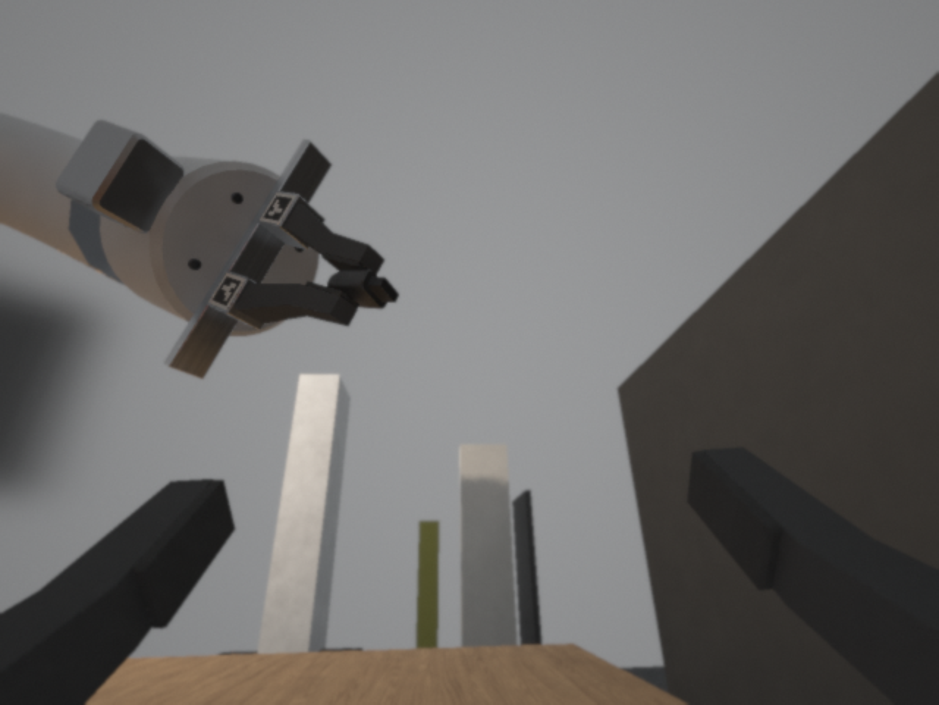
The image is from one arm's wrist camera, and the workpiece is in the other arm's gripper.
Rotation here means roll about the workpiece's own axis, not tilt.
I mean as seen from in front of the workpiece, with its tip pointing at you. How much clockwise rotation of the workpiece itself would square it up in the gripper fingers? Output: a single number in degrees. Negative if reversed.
-8
